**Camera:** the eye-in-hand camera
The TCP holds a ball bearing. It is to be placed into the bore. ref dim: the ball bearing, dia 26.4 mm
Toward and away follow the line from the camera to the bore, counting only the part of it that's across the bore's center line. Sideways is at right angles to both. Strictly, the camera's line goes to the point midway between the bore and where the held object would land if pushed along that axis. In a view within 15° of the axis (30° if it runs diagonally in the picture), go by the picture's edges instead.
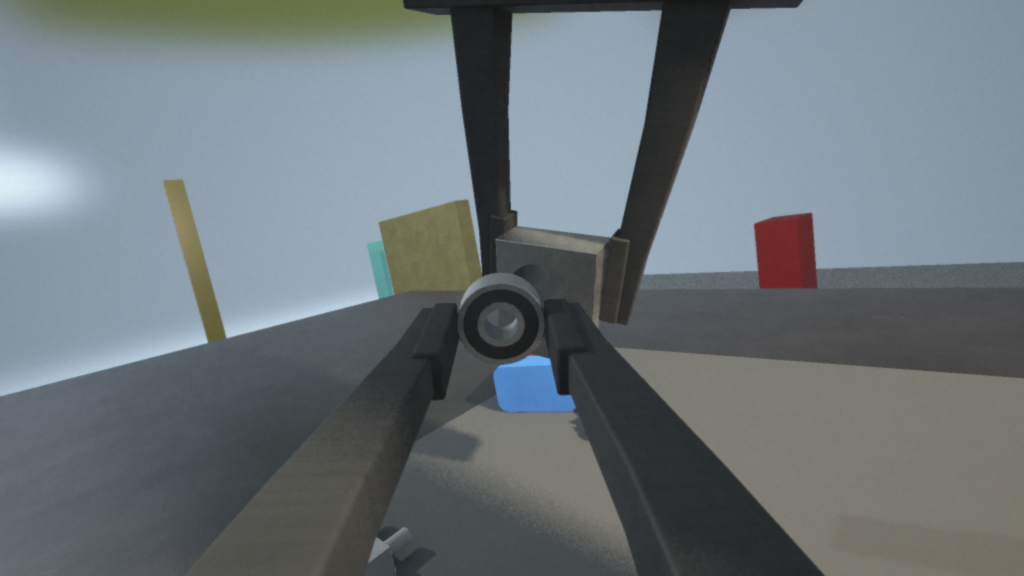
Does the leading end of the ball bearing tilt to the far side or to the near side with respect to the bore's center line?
far side
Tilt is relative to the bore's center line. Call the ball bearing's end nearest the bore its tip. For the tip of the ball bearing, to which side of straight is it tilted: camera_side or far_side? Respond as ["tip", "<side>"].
["tip", "far_side"]
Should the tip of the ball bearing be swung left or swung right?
It should be swung right.
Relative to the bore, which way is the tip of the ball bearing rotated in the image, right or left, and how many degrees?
Left, 15 degrees
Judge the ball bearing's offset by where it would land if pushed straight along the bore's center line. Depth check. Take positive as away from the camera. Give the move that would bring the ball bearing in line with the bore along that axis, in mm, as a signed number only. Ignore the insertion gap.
+7
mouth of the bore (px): (538, 297)
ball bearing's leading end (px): (501, 312)
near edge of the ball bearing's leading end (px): (526, 280)
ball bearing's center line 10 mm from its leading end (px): (501, 324)
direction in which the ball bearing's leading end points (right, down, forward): [-0.02, -0.30, 0.95]
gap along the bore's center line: 32 mm
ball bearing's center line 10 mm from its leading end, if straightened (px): (486, 326)
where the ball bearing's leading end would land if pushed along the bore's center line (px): (539, 276)
